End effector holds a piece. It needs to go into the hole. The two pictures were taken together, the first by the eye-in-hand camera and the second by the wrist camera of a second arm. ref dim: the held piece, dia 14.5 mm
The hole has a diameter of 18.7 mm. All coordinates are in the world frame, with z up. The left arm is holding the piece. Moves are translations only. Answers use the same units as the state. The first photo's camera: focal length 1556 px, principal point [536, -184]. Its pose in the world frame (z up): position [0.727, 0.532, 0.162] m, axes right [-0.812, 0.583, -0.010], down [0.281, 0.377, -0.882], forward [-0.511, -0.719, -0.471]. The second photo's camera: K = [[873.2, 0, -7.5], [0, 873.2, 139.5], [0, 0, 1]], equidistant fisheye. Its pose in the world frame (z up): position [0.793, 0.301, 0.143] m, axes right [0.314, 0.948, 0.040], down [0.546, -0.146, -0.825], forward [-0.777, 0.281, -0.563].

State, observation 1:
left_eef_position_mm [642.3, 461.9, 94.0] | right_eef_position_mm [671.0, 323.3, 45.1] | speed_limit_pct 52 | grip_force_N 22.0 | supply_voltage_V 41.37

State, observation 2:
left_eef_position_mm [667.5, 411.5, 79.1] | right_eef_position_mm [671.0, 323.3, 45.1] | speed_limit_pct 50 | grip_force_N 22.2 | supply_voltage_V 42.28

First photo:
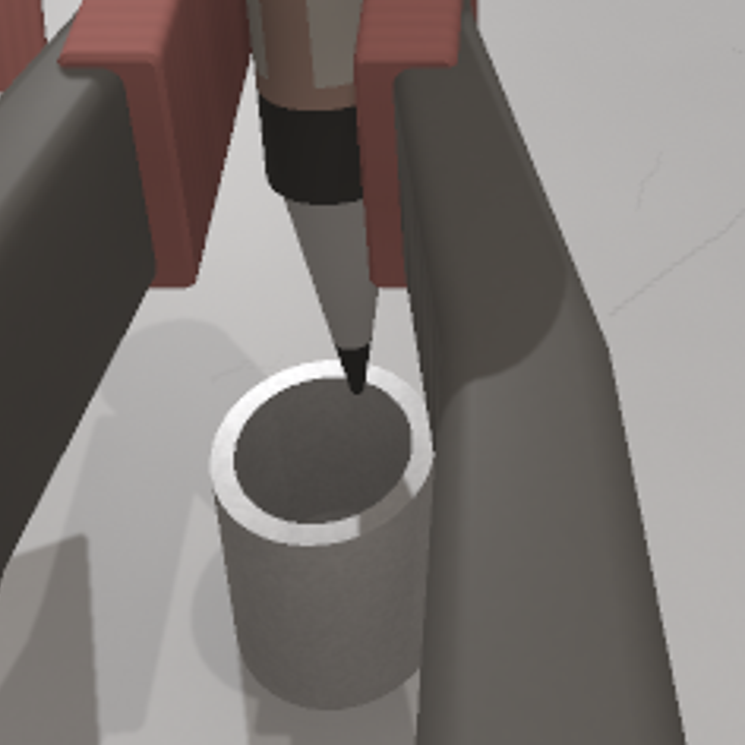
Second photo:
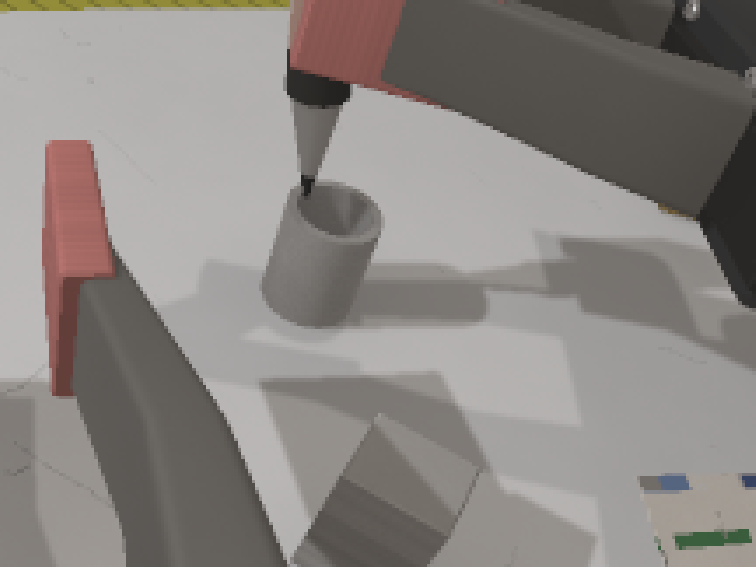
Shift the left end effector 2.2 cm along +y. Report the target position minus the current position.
[0.0, 22.0, 0.0]
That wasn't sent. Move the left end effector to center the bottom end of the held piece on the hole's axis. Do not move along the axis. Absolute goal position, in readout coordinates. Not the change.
[674.1, 415.8, 79.1]
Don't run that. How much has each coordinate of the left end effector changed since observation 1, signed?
[25.2, -50.4, -14.9]
